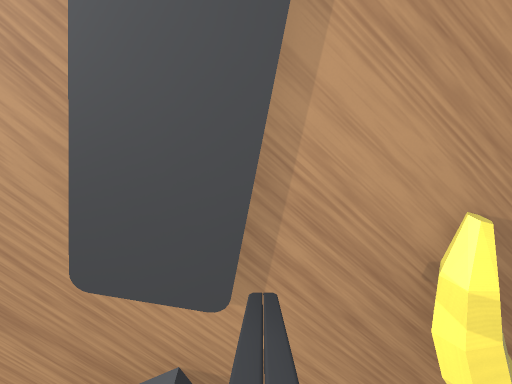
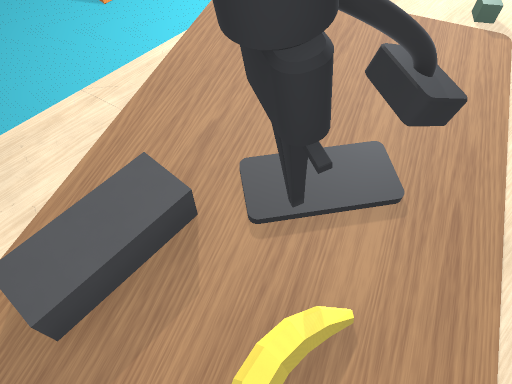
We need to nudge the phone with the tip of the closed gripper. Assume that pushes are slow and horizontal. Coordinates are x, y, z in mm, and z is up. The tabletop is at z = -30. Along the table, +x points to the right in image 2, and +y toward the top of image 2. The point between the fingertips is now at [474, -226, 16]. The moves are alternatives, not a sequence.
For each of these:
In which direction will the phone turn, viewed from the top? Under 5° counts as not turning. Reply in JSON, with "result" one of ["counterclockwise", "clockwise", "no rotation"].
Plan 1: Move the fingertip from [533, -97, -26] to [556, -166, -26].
{"result": "clockwise"}
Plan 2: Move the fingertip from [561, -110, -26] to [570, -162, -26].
{"result": "clockwise"}
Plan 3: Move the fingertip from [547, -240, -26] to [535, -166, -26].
{"result": "counterclockwise"}
